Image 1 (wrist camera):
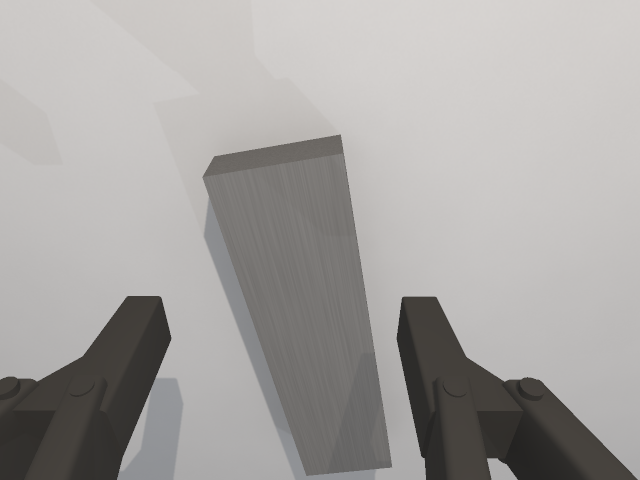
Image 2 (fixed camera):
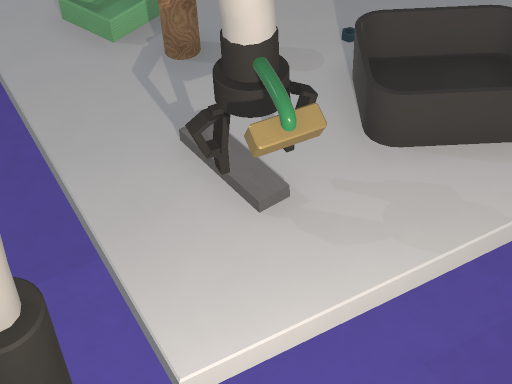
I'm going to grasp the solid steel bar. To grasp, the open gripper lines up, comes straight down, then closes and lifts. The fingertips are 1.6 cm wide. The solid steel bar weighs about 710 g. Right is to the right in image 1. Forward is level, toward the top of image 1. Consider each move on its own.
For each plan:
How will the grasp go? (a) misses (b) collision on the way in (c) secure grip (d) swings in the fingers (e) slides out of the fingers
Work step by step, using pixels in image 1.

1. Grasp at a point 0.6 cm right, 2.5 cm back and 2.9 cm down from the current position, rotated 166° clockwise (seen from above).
Open fingertips: (226, 331) and (396, 300)
Their height above the table: 0.8 cm
Way in: clear.
The fingers overlap it by 0.8 cm from their tips.
Width at the pads: 3.9 cm
Once gripped, the pads press on it head-on.
Weight: about 710 g
Center of mass: (320, 341), 1.3 cm horizontally from the middle of where it's gripped
The pads can hold that.
Answer: c

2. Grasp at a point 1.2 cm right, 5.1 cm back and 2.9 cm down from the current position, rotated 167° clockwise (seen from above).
Open fingertips: (248, 378) and (405, 352)
Their height above the table: 0.8 cm
Way in: clear.
The fingers overlap it by 0.8 cm from their tips.
Width at the pads: 3.9 cm
Once gripped, the pads press on it head-on.
Weight: about 710 g
Center of mass: (320, 341), 1.4 cm horizontally from the middle of where it's gripped
The pads can hold that.
Answer: c
